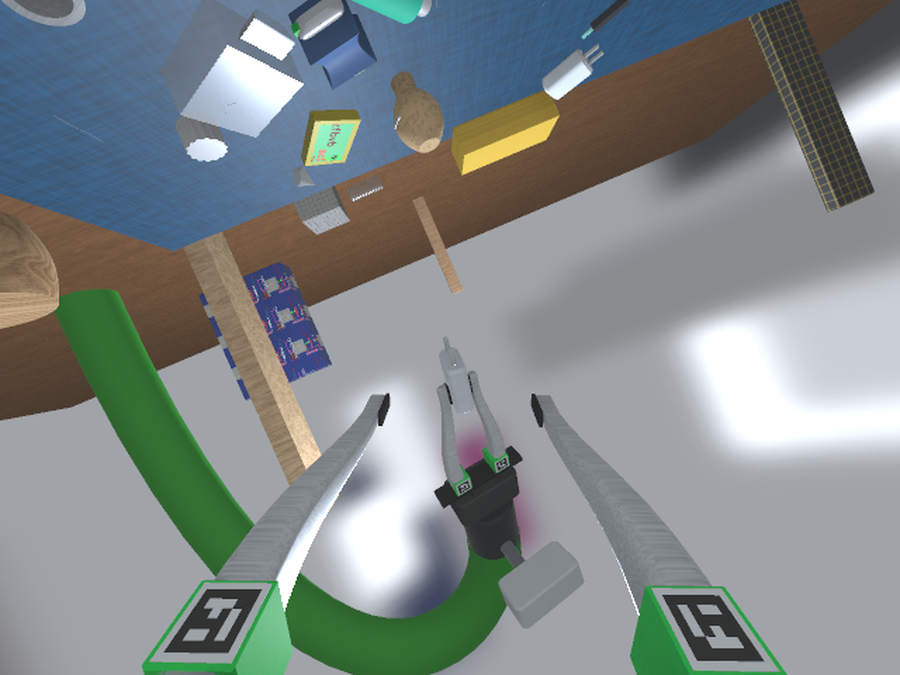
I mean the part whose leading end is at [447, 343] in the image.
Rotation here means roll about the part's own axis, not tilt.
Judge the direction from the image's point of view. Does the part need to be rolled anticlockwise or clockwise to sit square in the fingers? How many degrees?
Anticlockwise, 14°
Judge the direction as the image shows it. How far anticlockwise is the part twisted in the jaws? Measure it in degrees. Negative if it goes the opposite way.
-14
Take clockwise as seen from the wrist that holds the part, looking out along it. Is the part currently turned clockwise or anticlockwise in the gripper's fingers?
Anticlockwise
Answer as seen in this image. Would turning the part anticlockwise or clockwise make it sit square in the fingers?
Anticlockwise
